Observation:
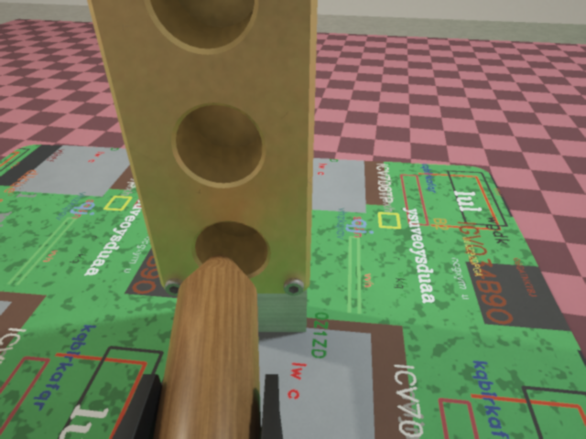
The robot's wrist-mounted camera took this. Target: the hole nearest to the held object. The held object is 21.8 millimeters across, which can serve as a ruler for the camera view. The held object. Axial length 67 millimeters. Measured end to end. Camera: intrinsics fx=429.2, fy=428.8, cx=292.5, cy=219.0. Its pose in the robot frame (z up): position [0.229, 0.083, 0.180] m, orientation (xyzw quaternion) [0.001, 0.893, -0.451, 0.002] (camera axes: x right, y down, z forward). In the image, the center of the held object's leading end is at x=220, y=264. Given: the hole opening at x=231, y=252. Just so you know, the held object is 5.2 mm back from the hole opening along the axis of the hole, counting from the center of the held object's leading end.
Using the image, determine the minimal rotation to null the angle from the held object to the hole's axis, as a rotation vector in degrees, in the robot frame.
[1, 0, -5]
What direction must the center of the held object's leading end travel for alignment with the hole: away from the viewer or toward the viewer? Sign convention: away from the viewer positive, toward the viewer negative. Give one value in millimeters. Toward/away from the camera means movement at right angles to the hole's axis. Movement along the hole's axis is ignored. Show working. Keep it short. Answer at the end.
Tip at x=220, y=264, hole at x=231, y=252
Gap along the axis ≈ 5.2 mm
Pushed straight in, it lands at x=222, y=253
Its miss has a component of 2.2 px away from the viewer
Scale that way ≈ 2.4 px/mm
Offset = 2.2 / 2.4 = 0.9 mm
Final answer: -0.9
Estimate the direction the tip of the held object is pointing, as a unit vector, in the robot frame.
[0.09, -1.00, 0.01]
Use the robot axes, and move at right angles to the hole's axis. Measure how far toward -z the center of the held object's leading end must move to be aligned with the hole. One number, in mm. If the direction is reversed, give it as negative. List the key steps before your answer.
Move to the right ≈ 2.6 mm, along [-0.97, 0.00, -0.23]
Move away from the viewer ≈ -0.9 mm, along [0.23, 0.00, -0.97]
z: 2.6 × -0.23 + -0.9 × -0.97 = 0.3 mm
Final answer: -0.3
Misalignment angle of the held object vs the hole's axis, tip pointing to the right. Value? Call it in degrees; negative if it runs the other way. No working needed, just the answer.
-5
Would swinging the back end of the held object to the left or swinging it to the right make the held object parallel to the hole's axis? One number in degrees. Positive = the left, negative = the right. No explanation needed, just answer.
5
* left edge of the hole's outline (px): x=194, y=246
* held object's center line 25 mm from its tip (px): x=215, y=330
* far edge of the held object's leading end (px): x=218, y=274
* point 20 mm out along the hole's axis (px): x=222, y=300
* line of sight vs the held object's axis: 43 degrees
